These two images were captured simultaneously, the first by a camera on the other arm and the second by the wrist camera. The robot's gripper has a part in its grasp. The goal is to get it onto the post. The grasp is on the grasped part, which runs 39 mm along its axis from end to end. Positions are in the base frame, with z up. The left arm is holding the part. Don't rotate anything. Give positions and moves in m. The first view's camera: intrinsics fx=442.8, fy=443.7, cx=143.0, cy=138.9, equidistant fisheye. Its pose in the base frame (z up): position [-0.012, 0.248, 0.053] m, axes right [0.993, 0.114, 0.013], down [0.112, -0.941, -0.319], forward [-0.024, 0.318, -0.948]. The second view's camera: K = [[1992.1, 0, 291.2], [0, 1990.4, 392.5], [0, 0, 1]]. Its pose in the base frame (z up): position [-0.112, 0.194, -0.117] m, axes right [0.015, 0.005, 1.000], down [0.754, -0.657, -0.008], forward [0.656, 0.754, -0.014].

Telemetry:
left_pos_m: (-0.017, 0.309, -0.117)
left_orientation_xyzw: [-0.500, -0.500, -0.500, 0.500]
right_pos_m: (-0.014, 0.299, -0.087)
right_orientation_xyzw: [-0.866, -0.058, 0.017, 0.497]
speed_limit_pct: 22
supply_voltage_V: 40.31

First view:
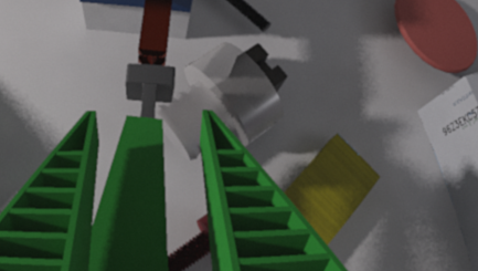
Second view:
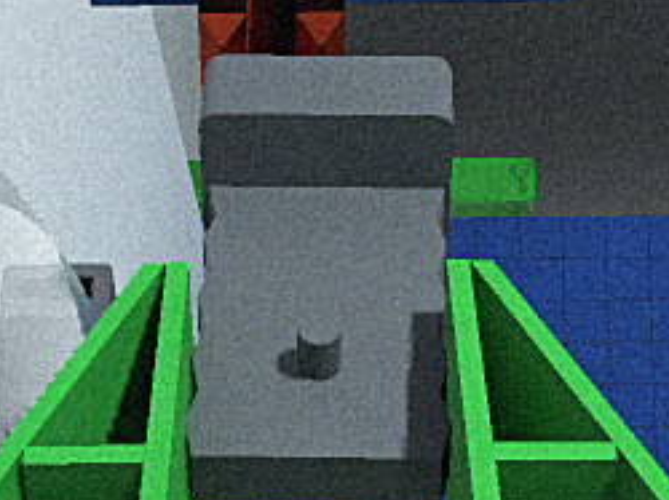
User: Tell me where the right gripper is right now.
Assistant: (-0.014, 0.299, -0.087)
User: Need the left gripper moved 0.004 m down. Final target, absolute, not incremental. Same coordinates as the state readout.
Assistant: (-0.017, 0.309, -0.121)
